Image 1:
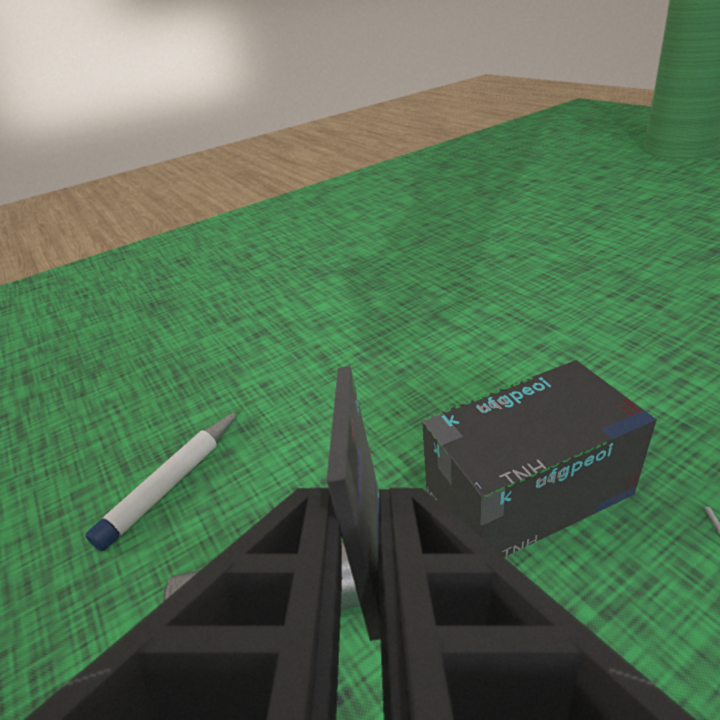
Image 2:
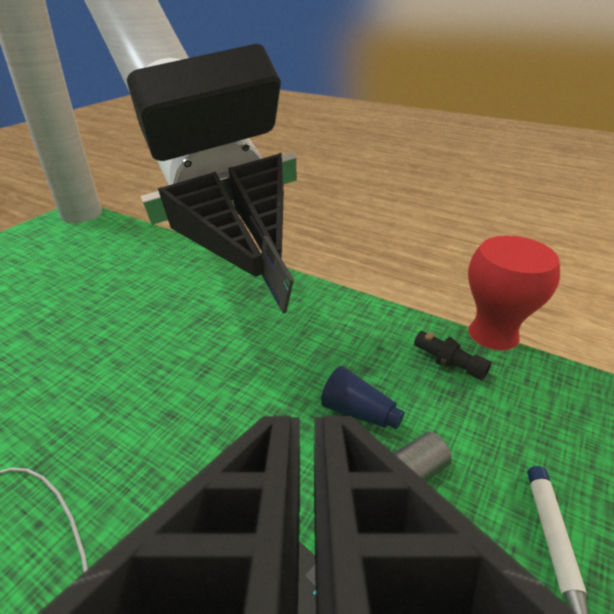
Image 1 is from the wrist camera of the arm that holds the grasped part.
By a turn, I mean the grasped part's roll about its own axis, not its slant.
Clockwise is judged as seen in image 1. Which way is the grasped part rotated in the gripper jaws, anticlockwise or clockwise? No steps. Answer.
Anticlockwise
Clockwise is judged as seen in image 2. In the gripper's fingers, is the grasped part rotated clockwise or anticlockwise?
Clockwise
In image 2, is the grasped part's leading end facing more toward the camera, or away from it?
Toward
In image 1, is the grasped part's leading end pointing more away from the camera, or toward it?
Away
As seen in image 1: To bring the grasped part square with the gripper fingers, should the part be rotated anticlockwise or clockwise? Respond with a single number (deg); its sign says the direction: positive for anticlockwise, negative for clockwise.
-12
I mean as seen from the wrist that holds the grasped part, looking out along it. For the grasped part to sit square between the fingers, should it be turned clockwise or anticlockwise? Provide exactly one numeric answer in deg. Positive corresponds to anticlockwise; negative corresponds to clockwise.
-12
